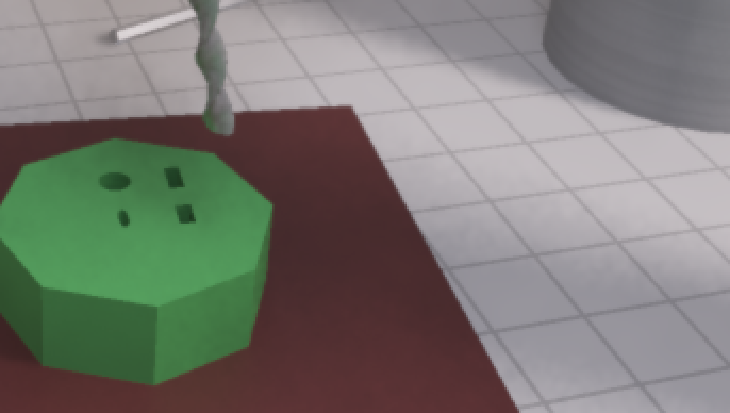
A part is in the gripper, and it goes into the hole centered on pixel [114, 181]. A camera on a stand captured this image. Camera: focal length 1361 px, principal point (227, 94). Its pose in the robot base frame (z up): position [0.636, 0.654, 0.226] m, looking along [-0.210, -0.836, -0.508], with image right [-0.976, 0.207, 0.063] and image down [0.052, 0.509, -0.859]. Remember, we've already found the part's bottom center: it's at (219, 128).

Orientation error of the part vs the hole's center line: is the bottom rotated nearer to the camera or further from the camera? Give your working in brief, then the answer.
If it were straight, the part would be seen about 58° from end-on
It's seen about 47° from end-on
Its top leans 58 - 47 = 11° nearer to the camera, so its bottom points further from the camera
Final answer: further
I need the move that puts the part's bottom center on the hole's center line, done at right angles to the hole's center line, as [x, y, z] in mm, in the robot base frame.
[17.1, -38.1, 0.0]
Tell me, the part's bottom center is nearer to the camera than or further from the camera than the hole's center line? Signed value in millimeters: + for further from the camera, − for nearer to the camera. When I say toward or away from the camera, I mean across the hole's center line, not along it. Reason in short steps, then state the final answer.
Bottom at (219, 128), hole at (114, 181)
Gap along the axis ≈ 38.7 mm
Pushed straight in, it lands at (209, 268)
Its miss has a component of 82.4 px nearer to the camera
Scale that way ≈ 2.41 px/mm
Offset = 82.4 / 2.41 = 34.2 mm
Final answer: -34.2
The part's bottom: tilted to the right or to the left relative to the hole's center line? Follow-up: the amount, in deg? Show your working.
Bottom at (219, 128)
30 mm back along its center line: (206, 22)
If it were straight, that would be at (228, 6)
The difference has a component of 21.8 px to the left
At about 4.83 px/mm, that's 21.8 / 4.83 = 4.5 mm
Its top leans asin(4.5 / 30) = 9° that way, so its bottom points to the right
Final answer: right, 9°
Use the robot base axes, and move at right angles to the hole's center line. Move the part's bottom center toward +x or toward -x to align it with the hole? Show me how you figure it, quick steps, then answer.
Move to the right ≈ -24.2 mm, along [-0.98, 0.19, 0.00]
Move further from the camera ≈ 34.1 mm, along [-0.19, -0.98, 0.00]
x: -24.2 × -0.98 + 34.1 × -0.19 = 17.2 mm
Final answer: +x
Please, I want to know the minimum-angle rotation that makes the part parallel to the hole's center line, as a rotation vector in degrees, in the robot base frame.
[10, -11, 0]
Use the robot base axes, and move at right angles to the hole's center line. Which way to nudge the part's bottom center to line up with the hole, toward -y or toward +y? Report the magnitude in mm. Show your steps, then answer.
Move to the right ≈ -24.2 mm, along [-0.98, 0.19, 0.00]
Move further from the camera ≈ 34.1 mm, along [-0.19, -0.98, 0.00]
y: -24.2 × 0.19 + 34.1 × -0.98 = -38.0 mm
Final answer: -y, 38.0 mm
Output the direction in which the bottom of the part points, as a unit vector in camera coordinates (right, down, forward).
[0.09, 0.74, 0.67]
